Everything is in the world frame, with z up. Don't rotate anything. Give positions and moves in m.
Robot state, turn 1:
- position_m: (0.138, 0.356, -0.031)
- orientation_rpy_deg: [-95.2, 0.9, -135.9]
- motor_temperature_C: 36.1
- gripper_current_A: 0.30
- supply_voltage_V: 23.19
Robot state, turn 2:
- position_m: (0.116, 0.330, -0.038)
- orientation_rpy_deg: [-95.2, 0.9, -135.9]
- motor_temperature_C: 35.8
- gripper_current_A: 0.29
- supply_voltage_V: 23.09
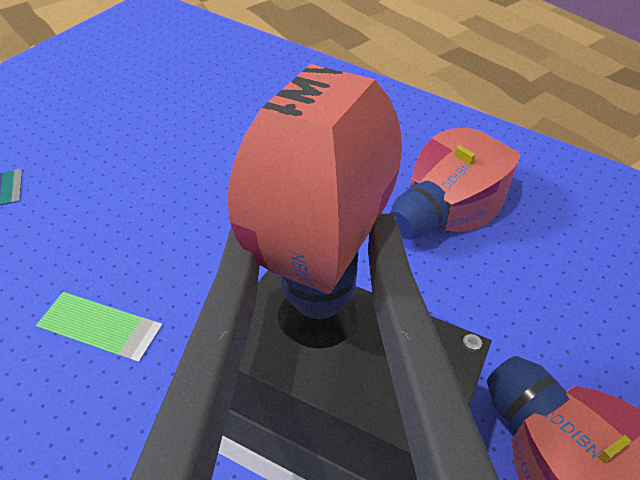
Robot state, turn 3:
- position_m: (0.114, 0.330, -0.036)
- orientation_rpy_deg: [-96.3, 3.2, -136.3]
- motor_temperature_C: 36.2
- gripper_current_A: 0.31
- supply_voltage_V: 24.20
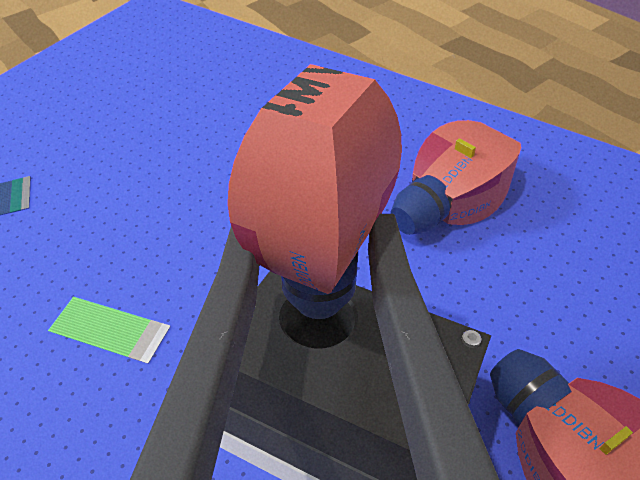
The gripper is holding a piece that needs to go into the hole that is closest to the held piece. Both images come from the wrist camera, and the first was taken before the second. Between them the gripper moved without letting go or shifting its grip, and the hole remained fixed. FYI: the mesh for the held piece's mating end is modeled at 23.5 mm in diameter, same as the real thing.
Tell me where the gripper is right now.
(0.114, 0.330, -0.036)
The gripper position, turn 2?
(0.116, 0.330, -0.038)
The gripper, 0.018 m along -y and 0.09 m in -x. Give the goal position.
(0.024, 0.312, -0.036)
